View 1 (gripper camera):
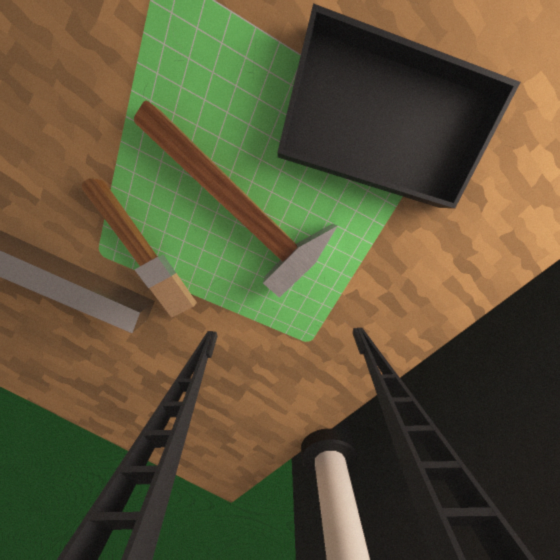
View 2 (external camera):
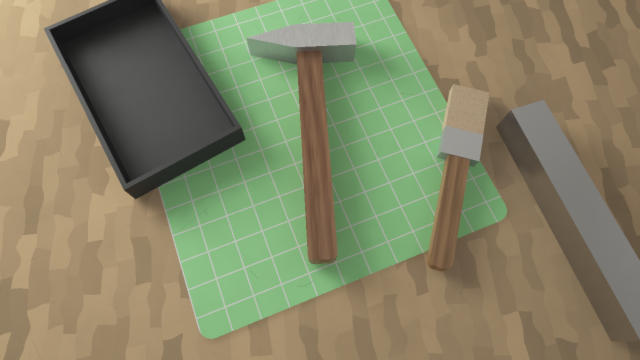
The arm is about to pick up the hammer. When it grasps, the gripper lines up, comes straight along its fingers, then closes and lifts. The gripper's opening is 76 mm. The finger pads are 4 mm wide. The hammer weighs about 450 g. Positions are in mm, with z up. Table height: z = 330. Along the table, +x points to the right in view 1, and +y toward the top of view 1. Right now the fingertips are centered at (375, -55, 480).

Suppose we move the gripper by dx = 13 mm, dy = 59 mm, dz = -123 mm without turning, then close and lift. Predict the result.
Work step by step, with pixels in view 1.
Open fingertips: (258, 212) and (334, 210)
Their height above the table: 27 mm
Way in: clear.
Between the pads: nothing. They close 8 mm short of it.
Answer: The fingers miss it, and close on air.

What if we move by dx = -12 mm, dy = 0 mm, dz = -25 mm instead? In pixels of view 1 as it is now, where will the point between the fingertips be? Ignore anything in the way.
(266, 310)

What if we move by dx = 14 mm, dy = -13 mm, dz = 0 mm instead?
(308, 350)
